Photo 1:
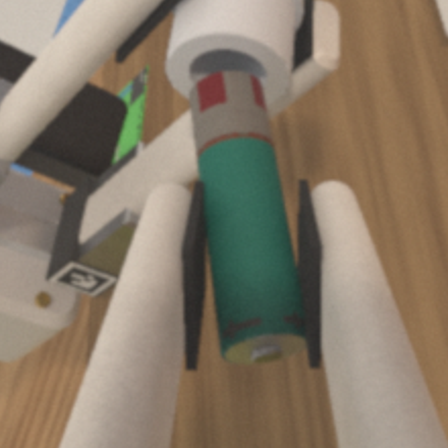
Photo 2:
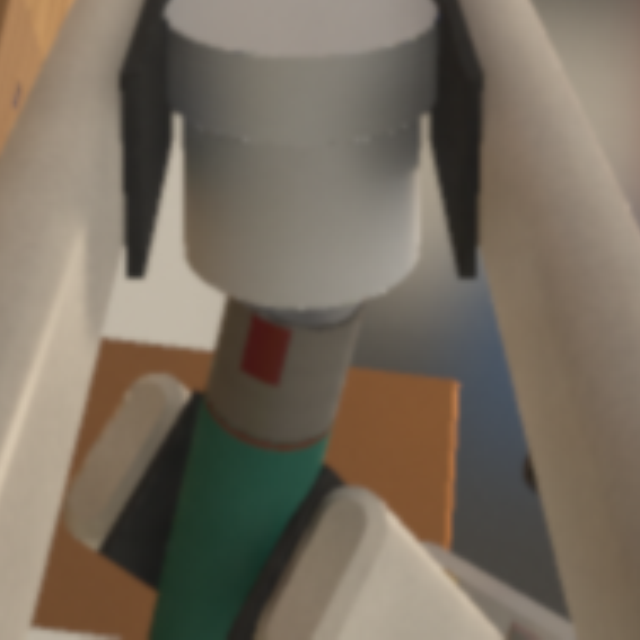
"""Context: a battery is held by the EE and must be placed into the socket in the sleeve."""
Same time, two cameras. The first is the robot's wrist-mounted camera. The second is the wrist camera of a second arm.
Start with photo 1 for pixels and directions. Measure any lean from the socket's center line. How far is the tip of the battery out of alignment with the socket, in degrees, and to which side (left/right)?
13 degrees, left
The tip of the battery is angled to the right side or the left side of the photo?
It is angled to the left side.
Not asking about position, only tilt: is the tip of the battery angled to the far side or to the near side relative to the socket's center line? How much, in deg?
Near side, 1°
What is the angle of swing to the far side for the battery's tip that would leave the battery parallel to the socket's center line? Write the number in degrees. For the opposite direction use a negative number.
1
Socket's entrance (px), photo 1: (228, 75)
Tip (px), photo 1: (226, 92)
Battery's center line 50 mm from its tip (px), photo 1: (266, 349)
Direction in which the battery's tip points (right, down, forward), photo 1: [-0.15, -0.81, 0.57]
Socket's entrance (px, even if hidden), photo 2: (301, 248)
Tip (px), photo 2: (299, 284)
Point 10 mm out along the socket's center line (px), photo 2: (301, 335)
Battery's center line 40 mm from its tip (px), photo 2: (224, 582)
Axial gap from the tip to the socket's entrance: 0.4 cm
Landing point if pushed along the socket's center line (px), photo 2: (299, 249)
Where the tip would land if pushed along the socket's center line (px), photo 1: (228, 76)
